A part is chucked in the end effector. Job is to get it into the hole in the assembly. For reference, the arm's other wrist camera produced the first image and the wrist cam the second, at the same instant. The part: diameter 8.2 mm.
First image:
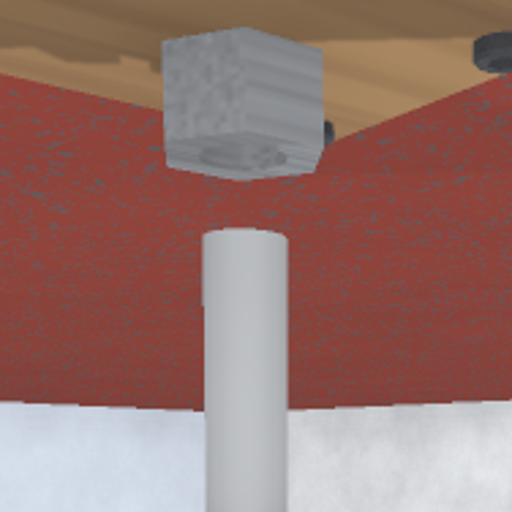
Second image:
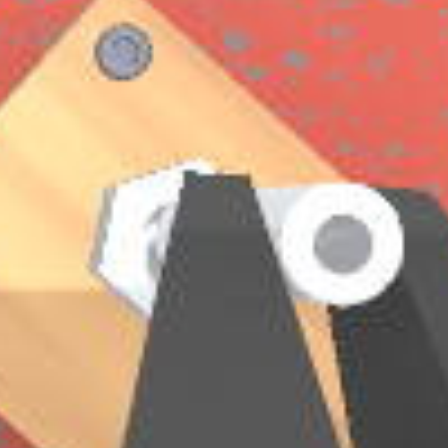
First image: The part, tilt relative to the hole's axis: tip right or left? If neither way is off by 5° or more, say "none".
none
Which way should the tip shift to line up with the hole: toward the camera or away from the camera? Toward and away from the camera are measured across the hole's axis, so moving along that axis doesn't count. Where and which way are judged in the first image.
toward
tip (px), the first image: (244, 238)
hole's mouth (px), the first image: (242, 157)
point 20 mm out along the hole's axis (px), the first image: (246, 368)
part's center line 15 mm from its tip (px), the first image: (246, 393)
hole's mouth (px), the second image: (183, 244)
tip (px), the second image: (198, 237)
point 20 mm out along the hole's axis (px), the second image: (227, 247)
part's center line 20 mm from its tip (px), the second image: (250, 240)
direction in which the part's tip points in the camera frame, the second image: [-0.02, -0.01, 1.00]
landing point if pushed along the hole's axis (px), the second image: (183, 236)
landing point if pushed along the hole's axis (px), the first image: (243, 159)
